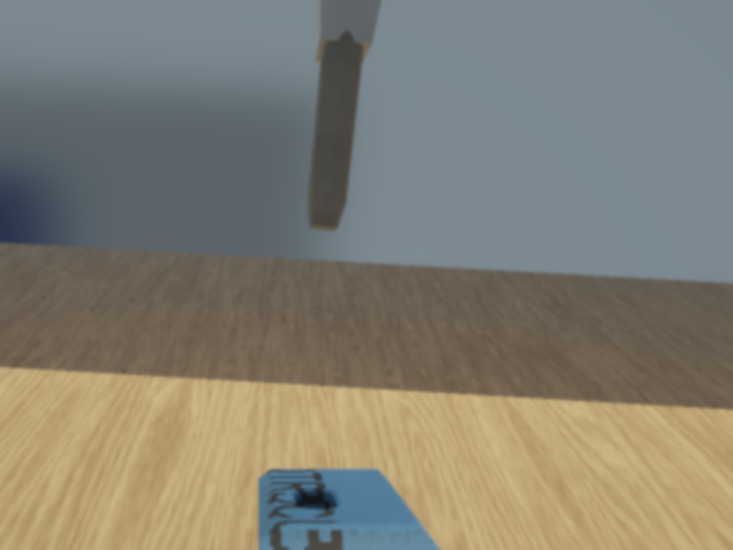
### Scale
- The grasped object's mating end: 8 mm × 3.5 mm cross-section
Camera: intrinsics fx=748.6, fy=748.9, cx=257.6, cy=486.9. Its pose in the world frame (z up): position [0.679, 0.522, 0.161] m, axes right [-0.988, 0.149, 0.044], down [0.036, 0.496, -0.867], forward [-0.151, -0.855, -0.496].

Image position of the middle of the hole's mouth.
(315, 498)

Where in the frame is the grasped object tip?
(323, 228)

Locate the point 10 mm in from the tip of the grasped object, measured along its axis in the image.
(334, 116)

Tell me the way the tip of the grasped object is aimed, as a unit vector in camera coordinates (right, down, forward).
[-0.09, 0.96, 0.28]

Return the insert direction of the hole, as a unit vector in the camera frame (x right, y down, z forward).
[0.00, 0.97, 0.23]

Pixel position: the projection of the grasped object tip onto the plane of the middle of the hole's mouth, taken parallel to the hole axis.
(317, 506)

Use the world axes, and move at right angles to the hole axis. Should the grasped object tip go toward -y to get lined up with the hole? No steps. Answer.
yes

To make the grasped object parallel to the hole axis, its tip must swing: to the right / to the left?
right

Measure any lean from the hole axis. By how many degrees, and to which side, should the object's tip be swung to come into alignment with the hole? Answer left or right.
5.2 degrees, right

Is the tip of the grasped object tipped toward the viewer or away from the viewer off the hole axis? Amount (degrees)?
2.2° away

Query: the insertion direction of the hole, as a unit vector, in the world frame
[0.00, 0.28, -0.96]

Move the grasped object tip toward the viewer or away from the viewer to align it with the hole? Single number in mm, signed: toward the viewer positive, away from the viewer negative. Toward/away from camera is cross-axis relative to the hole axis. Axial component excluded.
-3.5

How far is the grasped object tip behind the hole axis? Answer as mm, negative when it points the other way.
-3.5

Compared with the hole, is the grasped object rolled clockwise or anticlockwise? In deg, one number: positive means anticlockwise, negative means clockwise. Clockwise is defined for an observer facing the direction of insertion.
-0.2

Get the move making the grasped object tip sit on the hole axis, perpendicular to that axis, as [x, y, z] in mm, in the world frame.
[-0.6, -3.4, -1.0]
